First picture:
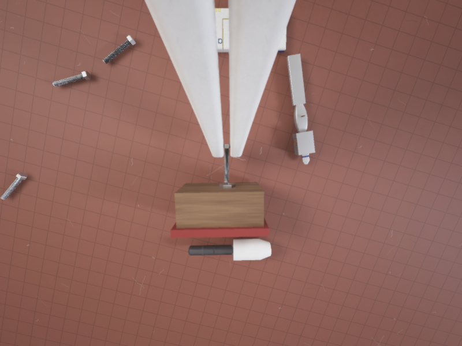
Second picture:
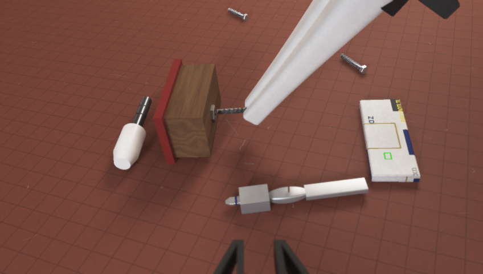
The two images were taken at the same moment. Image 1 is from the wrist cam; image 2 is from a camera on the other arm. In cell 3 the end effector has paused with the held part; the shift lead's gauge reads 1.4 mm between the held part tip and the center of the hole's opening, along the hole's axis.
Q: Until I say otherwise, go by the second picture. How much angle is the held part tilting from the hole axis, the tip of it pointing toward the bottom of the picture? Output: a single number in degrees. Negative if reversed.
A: 1
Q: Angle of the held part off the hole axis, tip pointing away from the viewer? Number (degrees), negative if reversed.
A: 3
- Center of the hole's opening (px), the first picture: (227, 183)
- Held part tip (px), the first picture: (226, 181)
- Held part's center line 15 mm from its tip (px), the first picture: (226, 156)
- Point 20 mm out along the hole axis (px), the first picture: (226, 150)
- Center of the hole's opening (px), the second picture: (215, 113)
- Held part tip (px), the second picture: (217, 111)
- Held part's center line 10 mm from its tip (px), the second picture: (235, 110)
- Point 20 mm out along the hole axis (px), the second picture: (252, 112)
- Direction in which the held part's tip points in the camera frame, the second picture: [-0.98, 0.04, 0.18]
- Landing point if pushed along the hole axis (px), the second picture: (215, 111)
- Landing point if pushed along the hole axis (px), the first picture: (226, 184)
